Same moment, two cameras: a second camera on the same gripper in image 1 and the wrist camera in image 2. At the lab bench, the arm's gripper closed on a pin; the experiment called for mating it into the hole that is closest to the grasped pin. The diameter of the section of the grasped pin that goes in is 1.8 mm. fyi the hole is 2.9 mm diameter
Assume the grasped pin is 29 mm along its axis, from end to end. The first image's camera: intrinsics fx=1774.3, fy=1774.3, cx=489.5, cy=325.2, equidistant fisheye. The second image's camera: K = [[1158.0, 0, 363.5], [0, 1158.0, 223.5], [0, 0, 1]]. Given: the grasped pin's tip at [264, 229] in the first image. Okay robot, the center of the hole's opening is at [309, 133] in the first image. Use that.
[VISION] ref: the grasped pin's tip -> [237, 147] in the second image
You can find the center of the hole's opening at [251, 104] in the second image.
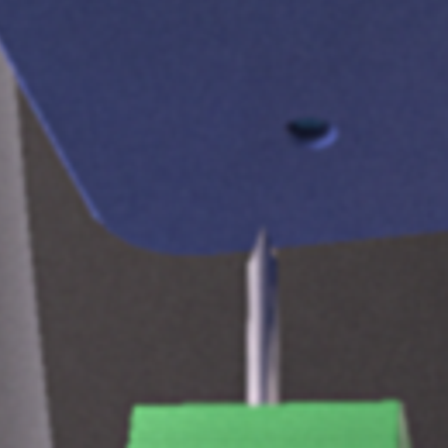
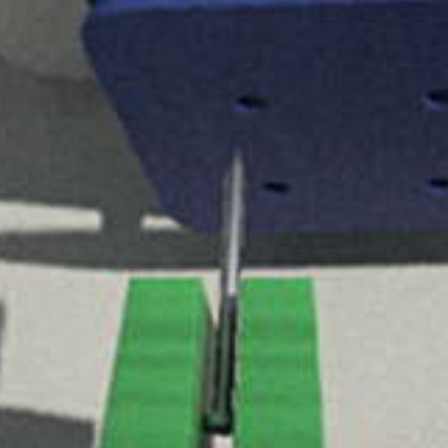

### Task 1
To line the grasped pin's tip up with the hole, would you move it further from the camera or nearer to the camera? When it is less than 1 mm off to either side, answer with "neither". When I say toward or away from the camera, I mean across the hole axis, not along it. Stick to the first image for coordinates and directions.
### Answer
nearer

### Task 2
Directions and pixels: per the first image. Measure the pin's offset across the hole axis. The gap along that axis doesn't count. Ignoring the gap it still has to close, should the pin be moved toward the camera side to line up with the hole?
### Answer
Yes

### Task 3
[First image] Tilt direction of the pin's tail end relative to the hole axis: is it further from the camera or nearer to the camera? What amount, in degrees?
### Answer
0°

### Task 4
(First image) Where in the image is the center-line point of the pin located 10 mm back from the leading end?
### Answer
[262, 362]

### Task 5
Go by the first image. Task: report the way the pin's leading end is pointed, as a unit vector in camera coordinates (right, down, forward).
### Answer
[-0.05, -0.88, 0.47]

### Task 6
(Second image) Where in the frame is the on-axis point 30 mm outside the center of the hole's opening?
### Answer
[238, 380]

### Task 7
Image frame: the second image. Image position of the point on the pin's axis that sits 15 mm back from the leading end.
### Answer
[229, 287]

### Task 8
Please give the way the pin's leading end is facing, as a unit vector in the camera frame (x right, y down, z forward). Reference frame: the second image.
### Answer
[0.00, -0.91, 0.42]

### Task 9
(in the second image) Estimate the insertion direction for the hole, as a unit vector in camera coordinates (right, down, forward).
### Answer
[0.00, -0.91, 0.42]

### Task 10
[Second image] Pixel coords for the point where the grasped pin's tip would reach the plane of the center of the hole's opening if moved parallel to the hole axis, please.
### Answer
[240, 88]

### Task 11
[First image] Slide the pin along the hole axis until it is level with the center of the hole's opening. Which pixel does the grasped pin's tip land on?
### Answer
[265, 143]
